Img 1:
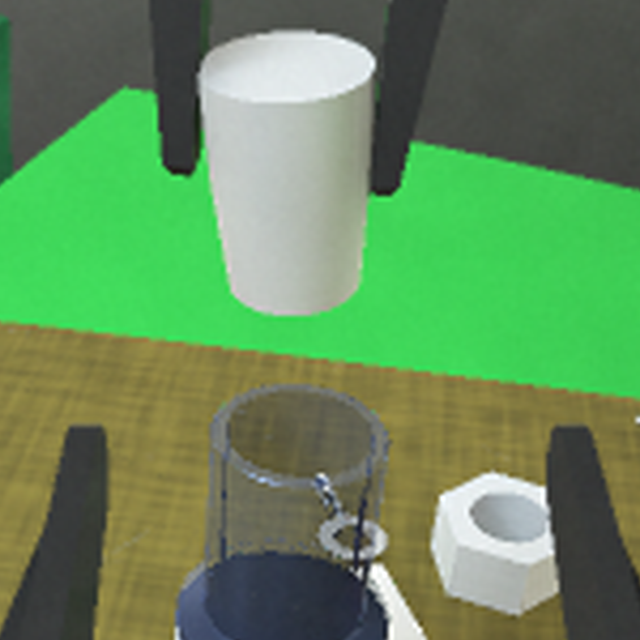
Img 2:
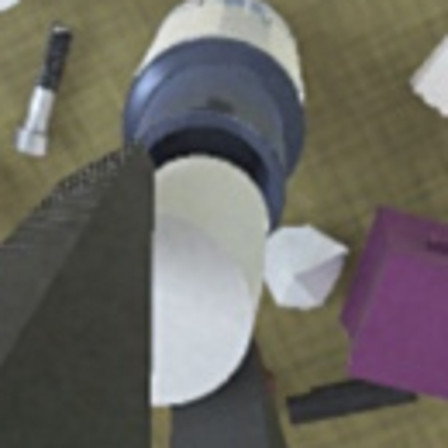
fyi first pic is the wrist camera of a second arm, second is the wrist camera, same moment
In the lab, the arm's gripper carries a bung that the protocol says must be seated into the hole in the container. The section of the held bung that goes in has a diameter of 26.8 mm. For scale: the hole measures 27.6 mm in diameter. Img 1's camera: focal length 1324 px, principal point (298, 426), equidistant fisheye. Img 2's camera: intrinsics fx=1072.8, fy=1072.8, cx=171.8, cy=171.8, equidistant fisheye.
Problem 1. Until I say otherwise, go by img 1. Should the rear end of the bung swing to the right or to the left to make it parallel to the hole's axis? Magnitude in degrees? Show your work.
Tip at (294, 279)
30 mm back along its center line: (288, 125)
If it were straight, that would be at (308, 120)
The difference has a component of 19.8 px to the left
At about 6.12 px/mm, that's 19.8 / 6.12 = 3.2 mm
Its rear end leans asin(3.2 / 30) = 6° that way, so its tip points to the right
=> 6 degrees right
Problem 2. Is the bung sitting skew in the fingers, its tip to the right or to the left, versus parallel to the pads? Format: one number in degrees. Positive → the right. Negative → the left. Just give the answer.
6
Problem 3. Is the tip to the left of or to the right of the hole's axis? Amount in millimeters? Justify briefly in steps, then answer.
Tip at (294, 279), hole at (300, 432)
Gap along the axis ≈ 29.9 mm
Pushed straight in, it lands at (282, 418)
Its miss has a component of 19.4 px to the left
Scale that way ≈ 5.38 px/mm
Offset = 19.4 / 5.38 = 3.6 mm
=> 3.6 mm left
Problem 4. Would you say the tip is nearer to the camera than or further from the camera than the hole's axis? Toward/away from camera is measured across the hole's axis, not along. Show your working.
Img 1: tip at (294, 279), hole at (300, 432)
Img 2: tip at (201, 221), hole at (202, 191)
Let g be the gap along the axis, d the offset away from img 1's camera, and s the offset to the right in img 1
s ≈ -3.6 mm
In img 1 it looks 26.5 mm out along the axis: 0.82 g + 0.58 d + 0.01 s = 26.5
In img 2 it looks 5.1 mm out along the axis: 0.33 g - 0.59 d + 0.73 s = 5.1
Solving: g = 29.8 mm, d = 3.6 mm
=> Further
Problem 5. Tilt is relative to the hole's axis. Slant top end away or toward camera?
away
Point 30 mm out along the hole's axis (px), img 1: (314, 290)
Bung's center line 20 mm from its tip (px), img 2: (178, 260)
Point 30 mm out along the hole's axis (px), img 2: (192, 249)
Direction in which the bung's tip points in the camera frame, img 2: [0.20, -0.25, 0.95]
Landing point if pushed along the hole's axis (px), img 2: (210, 167)
